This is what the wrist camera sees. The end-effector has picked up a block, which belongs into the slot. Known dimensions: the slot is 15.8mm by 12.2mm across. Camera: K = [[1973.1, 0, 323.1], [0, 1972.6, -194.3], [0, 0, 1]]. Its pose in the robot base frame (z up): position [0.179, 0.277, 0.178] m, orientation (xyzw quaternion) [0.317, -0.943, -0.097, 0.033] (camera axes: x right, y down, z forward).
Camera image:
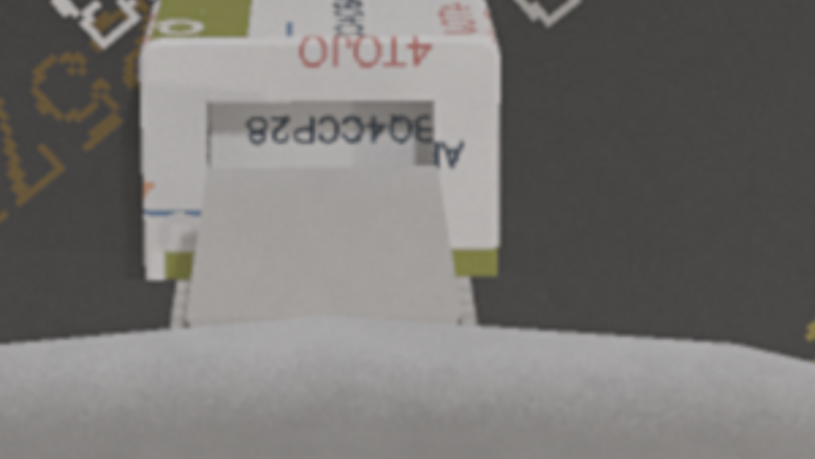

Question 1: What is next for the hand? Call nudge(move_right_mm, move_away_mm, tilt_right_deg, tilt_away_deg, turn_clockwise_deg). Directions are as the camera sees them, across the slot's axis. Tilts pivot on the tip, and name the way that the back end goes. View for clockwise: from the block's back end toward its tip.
nudge(-0.1, -0.2, 0, 0, 0)
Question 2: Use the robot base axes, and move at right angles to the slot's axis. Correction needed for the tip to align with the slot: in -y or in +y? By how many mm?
0.1 mm -y
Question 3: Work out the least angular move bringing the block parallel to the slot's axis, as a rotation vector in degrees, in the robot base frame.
[0, 0, 0]
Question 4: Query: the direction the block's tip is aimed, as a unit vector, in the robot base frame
[0.00, 0.00, -1.00]
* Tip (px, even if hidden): (323, 244)
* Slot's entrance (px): (321, 183)
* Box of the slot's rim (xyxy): [205, 99, 434, 266]
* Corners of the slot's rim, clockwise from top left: (205, 101), (434, 99), (434, 264), (209, 266)
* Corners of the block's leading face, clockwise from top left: (217, 173), (427, 171), (427, 314), (220, 316)
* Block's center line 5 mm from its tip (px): (323, 278)
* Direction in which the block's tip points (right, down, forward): [0.00, -0.20, 0.98]
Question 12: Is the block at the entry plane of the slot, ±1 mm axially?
No
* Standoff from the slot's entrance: 9.5 mm
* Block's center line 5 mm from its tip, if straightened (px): (323, 278)
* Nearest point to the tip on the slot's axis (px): (320, 241)
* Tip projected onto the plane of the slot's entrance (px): (322, 187)
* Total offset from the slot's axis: 0.3 mm
